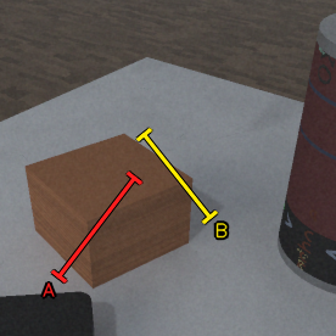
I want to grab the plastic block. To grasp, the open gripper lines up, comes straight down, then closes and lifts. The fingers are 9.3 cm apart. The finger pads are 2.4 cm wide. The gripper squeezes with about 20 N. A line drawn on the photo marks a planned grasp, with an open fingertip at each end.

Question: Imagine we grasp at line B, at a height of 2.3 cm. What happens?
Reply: It slips out as the fingers close.
